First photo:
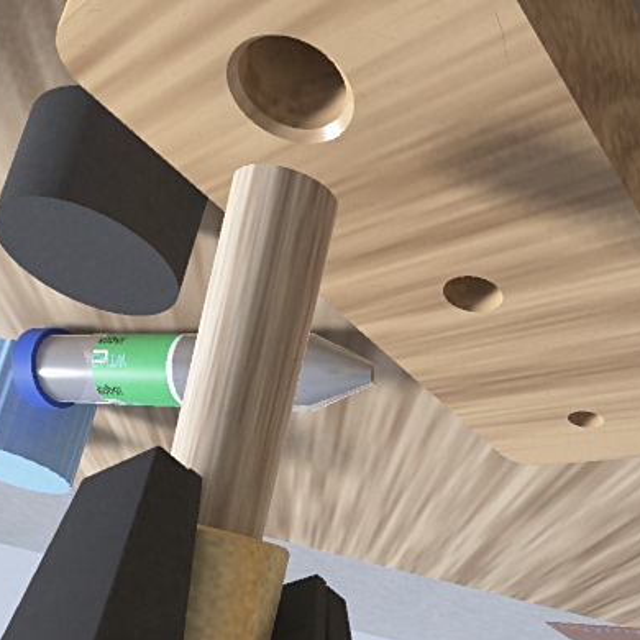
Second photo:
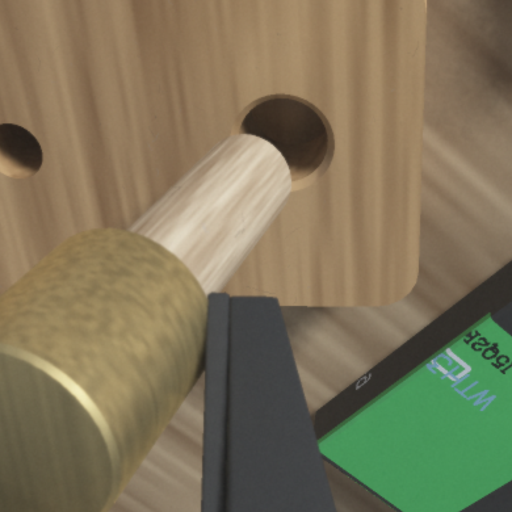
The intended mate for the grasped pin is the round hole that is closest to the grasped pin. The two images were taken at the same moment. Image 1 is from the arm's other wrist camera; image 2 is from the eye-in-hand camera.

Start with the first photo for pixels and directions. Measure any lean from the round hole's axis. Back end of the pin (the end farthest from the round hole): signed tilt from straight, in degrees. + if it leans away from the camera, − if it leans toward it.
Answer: 12°

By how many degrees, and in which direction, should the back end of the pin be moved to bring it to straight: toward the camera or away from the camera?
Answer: 12°, toward the camera

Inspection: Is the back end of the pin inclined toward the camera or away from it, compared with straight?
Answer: The back end is inclined 12° away from the camera.

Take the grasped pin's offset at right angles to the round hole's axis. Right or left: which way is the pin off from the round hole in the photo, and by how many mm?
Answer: Right, 2.6 mm

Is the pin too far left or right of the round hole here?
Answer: right

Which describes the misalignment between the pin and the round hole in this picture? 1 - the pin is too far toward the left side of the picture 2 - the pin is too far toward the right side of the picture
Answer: 2

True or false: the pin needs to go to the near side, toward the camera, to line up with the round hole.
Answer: True

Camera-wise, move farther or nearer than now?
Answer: Nearer

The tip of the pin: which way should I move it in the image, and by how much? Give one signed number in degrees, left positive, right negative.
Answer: -3°
